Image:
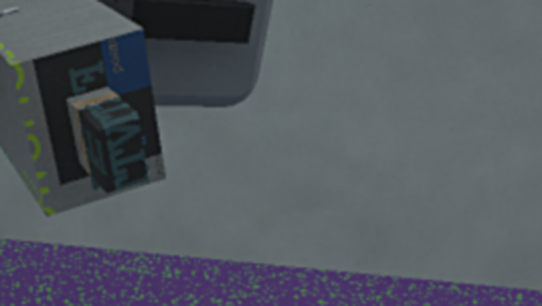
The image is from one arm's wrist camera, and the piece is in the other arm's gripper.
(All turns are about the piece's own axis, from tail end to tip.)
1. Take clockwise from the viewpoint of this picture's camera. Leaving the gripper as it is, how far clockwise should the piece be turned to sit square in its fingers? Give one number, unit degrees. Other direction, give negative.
17.7
